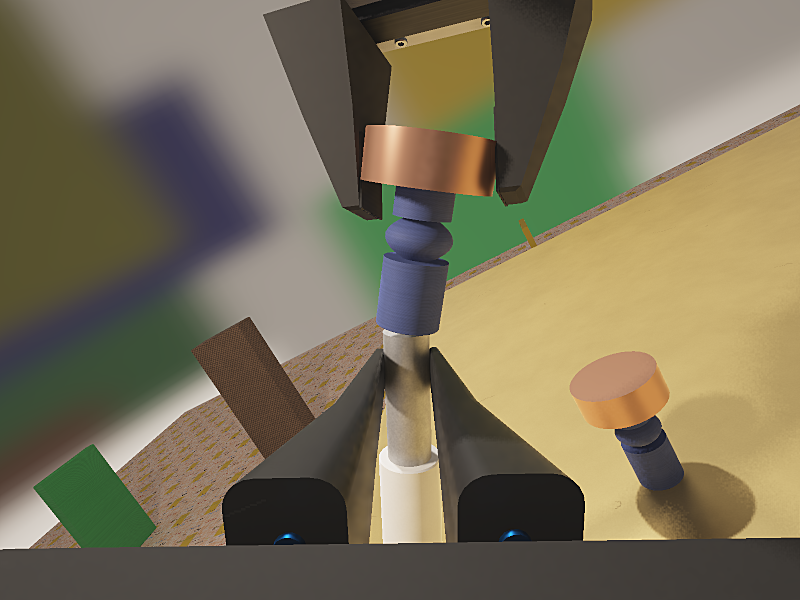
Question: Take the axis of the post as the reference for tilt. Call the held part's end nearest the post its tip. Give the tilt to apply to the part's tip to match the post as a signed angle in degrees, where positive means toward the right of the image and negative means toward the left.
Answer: +9°
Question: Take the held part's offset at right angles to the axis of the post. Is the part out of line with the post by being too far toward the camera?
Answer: Yes
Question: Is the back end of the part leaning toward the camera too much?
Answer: Yes
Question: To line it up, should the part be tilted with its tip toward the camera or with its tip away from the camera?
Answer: Tilt it 2° with its tip toward the camera.
